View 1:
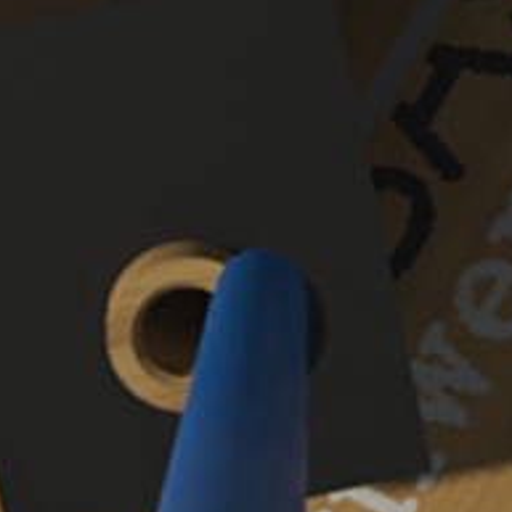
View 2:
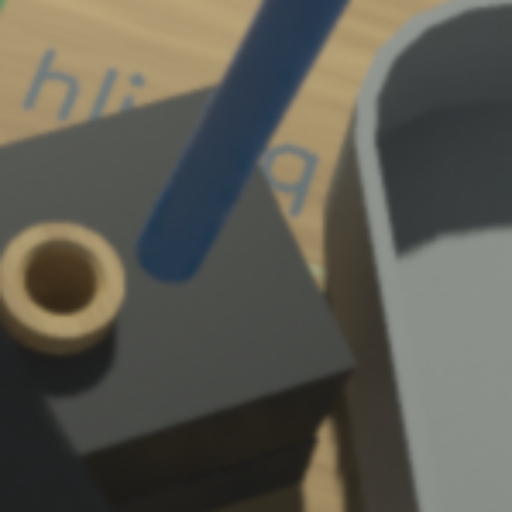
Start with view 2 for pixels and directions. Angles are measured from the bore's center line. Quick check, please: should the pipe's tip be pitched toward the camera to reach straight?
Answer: No

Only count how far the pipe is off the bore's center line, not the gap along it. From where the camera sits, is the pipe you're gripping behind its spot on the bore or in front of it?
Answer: In front

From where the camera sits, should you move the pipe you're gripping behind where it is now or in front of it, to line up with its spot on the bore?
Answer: Behind

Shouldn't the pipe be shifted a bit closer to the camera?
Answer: No

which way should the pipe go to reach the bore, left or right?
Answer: left

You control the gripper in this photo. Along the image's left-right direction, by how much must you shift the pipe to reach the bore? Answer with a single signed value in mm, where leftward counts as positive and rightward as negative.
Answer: +10.7 mm

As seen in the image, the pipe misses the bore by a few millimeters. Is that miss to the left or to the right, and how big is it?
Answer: To the right, 10.7 mm

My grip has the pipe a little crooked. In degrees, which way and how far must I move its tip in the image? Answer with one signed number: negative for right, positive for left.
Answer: -5°

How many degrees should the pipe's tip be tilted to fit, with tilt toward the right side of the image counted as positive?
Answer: 5°

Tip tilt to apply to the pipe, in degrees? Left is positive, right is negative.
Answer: -5°
